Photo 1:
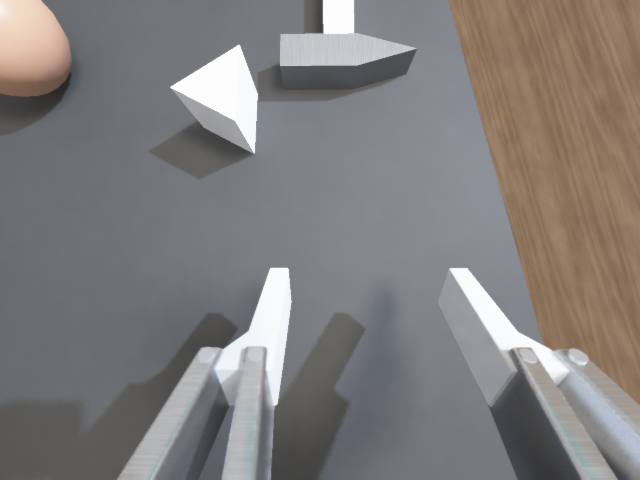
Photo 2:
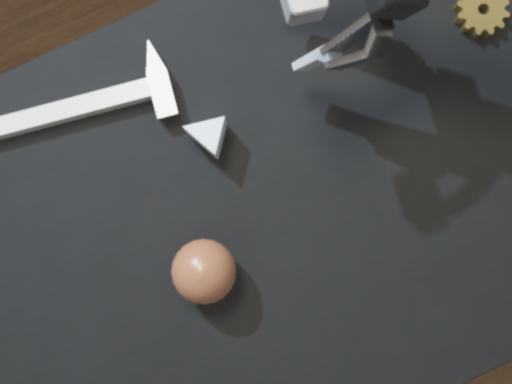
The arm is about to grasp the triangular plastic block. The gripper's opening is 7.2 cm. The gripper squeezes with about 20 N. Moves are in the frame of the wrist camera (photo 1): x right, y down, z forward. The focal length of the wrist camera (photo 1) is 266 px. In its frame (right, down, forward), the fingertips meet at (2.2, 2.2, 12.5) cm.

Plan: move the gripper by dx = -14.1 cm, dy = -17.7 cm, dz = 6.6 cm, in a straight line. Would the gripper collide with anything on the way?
Yes
